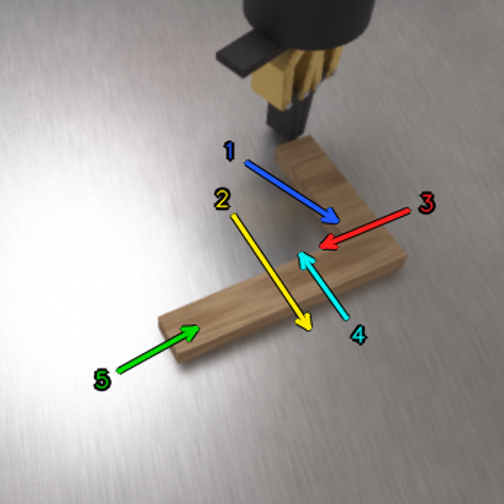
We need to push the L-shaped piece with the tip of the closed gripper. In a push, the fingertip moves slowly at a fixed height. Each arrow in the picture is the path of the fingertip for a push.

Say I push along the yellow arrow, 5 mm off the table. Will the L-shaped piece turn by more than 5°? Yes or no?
Yes
